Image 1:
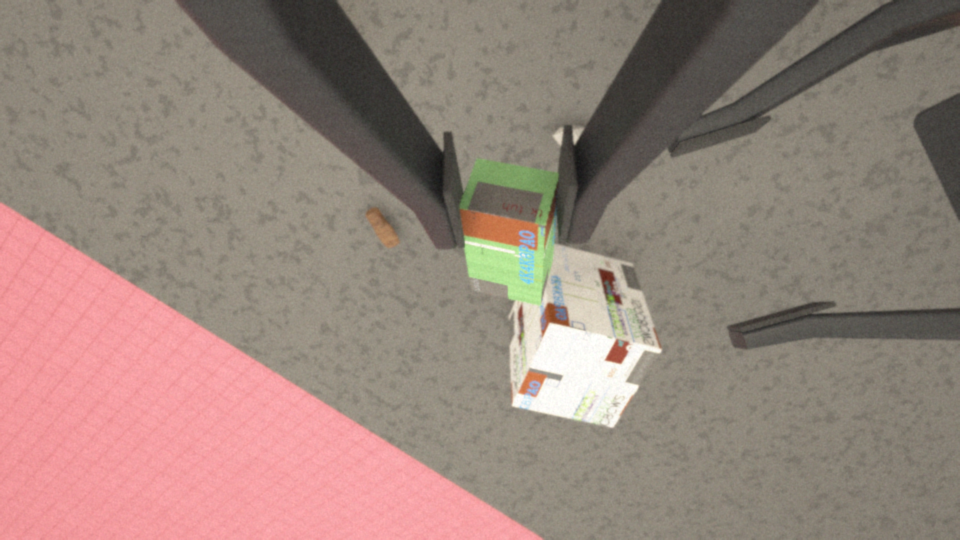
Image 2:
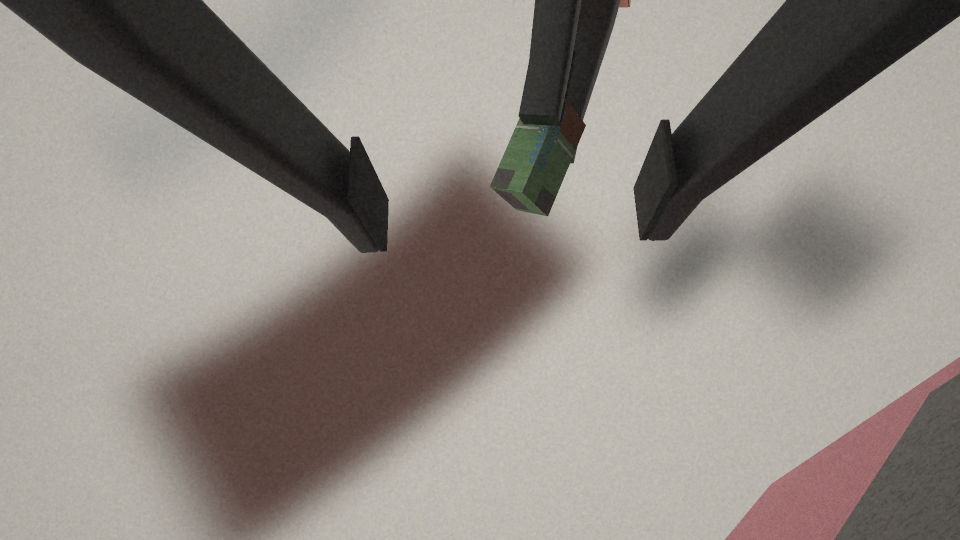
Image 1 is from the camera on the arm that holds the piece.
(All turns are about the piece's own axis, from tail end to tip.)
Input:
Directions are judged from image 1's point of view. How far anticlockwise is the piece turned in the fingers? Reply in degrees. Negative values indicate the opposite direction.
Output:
-16.7
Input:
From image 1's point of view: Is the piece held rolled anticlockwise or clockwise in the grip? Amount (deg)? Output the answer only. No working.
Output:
16.7° clockwise
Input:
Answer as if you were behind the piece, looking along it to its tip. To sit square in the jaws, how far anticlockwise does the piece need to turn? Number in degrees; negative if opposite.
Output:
+16.7
